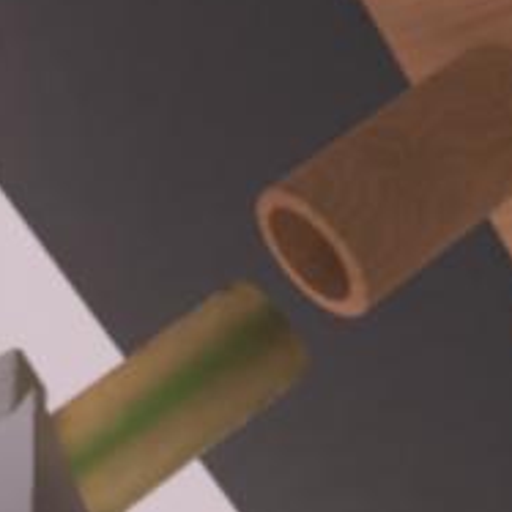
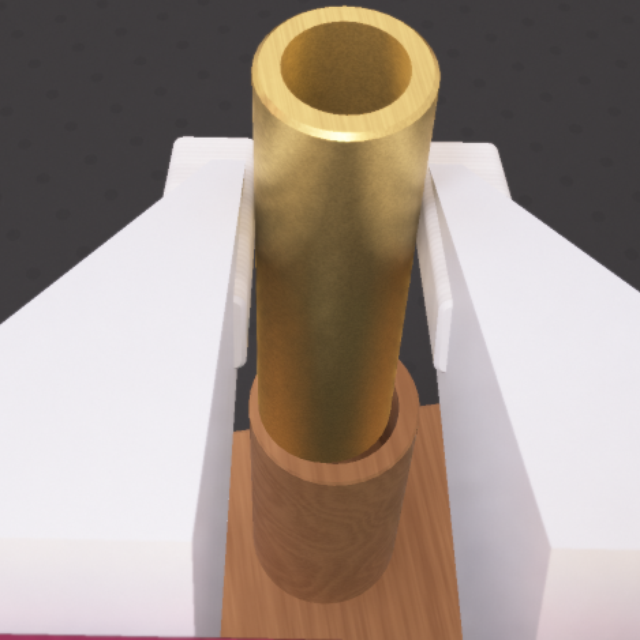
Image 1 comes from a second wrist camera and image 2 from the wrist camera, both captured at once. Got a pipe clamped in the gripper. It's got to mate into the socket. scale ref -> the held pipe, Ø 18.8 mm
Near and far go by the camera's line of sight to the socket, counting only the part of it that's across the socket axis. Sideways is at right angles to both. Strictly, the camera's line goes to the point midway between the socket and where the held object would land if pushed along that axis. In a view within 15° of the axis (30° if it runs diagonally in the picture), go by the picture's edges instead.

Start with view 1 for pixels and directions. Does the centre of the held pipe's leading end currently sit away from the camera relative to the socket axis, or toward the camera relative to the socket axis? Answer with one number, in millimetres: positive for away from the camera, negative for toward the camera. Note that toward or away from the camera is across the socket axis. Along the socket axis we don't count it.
-6.1
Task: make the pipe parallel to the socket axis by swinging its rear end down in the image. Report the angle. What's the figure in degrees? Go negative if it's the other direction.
1
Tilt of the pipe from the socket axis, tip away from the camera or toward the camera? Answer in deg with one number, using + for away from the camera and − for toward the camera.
-1
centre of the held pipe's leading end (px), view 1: (269, 327)
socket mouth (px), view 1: (308, 254)
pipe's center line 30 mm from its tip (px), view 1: (122, 435)
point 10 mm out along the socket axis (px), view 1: (265, 286)
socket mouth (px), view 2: (334, 403)
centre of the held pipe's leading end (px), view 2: (324, 401)
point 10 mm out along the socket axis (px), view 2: (337, 372)
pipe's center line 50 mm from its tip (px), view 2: (338, 178)
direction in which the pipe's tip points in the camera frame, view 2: [-0.02, 0.65, 0.76]
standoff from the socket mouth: 16.1 mm
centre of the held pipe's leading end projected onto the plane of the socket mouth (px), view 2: (320, 452)
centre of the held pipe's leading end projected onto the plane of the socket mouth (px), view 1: (342, 272)
